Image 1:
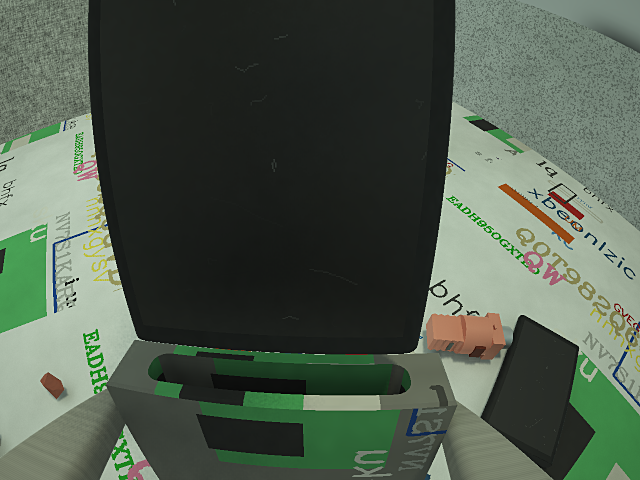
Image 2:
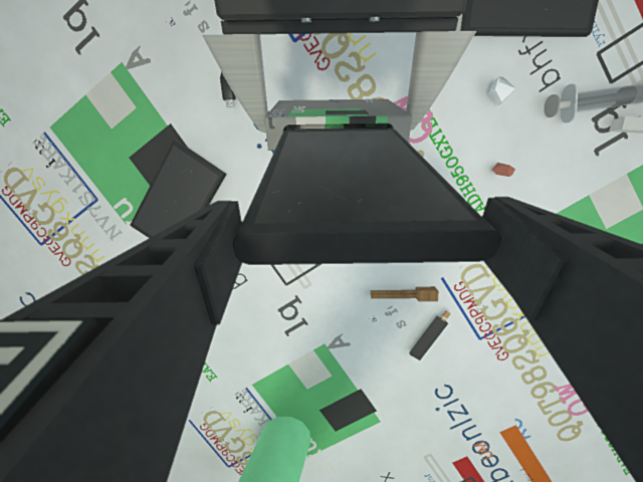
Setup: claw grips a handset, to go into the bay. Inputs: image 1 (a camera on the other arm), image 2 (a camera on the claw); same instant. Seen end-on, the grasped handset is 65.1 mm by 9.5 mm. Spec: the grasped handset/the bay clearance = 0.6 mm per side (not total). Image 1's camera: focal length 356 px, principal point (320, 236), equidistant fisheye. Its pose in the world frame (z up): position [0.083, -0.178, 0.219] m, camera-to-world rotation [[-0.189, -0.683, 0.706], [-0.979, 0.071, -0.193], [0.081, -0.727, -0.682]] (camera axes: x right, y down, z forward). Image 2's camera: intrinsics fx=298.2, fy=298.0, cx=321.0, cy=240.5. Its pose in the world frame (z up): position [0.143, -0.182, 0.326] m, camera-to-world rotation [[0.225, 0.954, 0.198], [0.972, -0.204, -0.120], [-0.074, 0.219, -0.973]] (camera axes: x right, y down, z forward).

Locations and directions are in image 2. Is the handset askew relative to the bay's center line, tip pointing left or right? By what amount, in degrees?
0 degrees
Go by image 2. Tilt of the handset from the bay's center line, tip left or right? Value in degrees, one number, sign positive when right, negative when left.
0
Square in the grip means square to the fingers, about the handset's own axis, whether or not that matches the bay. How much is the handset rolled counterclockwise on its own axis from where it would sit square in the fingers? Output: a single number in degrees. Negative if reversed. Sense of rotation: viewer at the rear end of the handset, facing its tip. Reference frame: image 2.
0
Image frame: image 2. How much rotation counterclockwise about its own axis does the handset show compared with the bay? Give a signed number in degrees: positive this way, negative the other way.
0
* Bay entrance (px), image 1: (274, 377)
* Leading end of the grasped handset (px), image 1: (270, 339)
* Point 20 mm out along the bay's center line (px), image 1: (268, 310)
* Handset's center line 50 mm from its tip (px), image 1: (258, 98)
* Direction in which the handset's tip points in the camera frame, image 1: [-0.01, 0.92, 0.40]
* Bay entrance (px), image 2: (338, 133)
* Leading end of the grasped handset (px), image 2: (339, 138)
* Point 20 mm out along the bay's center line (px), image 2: (340, 141)
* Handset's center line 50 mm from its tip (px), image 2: (346, 167)
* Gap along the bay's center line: 1.23 cm
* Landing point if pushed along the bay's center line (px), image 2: (338, 133)
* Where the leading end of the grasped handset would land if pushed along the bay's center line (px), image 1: (274, 377)
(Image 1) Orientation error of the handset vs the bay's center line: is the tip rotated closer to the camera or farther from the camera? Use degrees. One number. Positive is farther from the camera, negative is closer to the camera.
0
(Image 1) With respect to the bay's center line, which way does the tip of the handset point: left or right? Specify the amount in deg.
0 degrees
